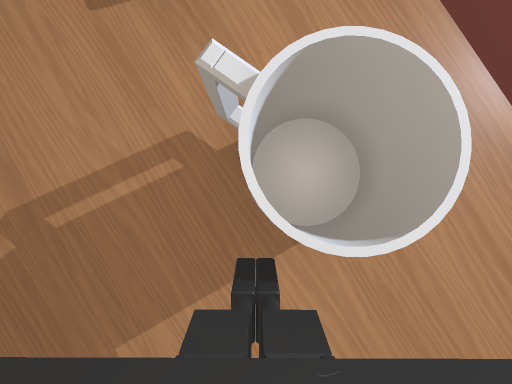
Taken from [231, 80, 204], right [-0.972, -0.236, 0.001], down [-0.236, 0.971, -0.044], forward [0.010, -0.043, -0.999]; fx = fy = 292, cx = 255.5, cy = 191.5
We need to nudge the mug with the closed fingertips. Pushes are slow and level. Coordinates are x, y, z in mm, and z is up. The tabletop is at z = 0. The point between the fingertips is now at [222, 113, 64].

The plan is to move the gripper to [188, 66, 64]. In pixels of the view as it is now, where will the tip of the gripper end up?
[348, 198]

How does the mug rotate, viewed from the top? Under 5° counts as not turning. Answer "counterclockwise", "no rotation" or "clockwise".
counterclockwise
